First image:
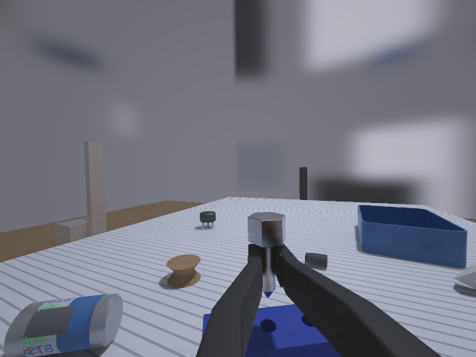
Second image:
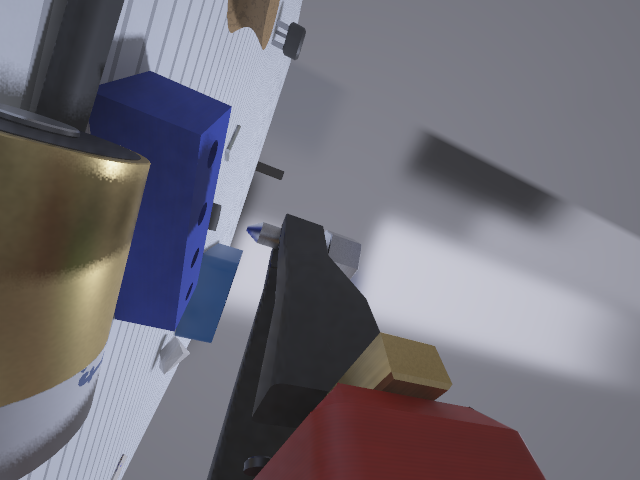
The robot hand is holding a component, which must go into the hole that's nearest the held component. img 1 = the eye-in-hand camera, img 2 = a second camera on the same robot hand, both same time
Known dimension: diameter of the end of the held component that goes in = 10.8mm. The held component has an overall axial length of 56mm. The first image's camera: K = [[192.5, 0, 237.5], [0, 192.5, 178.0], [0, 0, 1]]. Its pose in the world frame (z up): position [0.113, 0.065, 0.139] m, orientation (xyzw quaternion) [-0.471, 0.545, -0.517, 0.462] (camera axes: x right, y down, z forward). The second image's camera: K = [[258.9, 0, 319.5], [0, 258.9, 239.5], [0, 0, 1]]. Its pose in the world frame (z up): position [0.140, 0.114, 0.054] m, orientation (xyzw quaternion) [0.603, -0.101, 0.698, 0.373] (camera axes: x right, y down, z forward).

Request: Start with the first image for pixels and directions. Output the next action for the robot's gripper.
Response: It's lined up and straight, so guide it straight in.
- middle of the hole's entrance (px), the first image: [268, 325]
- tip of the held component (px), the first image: [267, 296]
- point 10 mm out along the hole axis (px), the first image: [267, 311]
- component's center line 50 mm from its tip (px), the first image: [267, 224]
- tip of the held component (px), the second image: [247, 228]
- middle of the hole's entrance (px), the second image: [202, 214]
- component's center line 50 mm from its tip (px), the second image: [339, 258]
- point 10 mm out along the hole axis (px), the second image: [224, 221]
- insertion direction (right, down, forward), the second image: [-0.92, -0.31, -0.25]
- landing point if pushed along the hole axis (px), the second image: [202, 213]
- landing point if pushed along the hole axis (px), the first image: [268, 325]
